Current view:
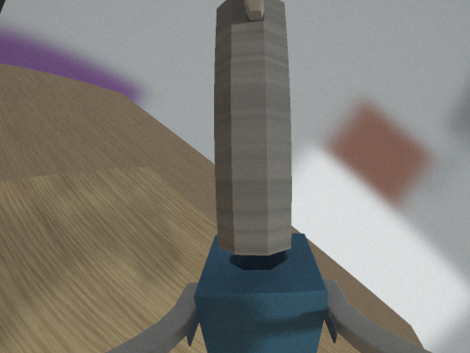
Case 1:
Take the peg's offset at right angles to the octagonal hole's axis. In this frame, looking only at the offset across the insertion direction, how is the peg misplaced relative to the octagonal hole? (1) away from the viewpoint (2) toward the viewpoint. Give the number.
2
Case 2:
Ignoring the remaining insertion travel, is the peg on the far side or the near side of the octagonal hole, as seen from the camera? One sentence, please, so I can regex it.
It is on the near side.
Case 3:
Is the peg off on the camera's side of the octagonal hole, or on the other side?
the camera's side
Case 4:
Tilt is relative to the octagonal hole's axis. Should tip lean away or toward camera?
away
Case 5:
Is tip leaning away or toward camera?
toward
